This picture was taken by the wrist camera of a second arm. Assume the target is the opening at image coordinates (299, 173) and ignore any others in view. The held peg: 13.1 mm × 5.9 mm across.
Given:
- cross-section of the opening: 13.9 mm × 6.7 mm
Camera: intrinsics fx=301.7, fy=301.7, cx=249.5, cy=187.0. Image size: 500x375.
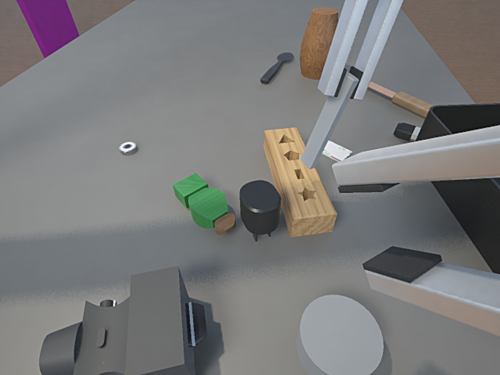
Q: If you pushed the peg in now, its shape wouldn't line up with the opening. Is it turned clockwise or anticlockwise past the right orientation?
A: It's turned anticlockwise past it.
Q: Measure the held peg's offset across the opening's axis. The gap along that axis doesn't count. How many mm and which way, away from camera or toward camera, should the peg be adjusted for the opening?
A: 14.5 mm away from the camera.
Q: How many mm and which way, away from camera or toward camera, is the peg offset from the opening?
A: 14.5 mm toward the camera.
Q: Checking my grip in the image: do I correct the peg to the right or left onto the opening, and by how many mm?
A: Left, 5.4 mm
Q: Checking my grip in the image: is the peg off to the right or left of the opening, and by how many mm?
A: Right, 5.4 mm
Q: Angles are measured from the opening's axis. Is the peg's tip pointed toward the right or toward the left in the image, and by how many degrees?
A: Toward the left, 13°
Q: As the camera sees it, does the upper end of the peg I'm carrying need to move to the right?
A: No
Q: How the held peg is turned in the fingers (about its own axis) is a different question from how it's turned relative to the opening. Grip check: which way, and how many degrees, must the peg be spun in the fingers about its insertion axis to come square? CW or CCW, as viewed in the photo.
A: CW 25°
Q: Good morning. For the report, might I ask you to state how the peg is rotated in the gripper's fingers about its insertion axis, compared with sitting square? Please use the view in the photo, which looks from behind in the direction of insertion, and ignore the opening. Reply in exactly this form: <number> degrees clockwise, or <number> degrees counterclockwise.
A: 25 degrees counterclockwise
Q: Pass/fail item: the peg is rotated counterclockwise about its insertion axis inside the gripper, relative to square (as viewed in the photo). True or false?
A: True
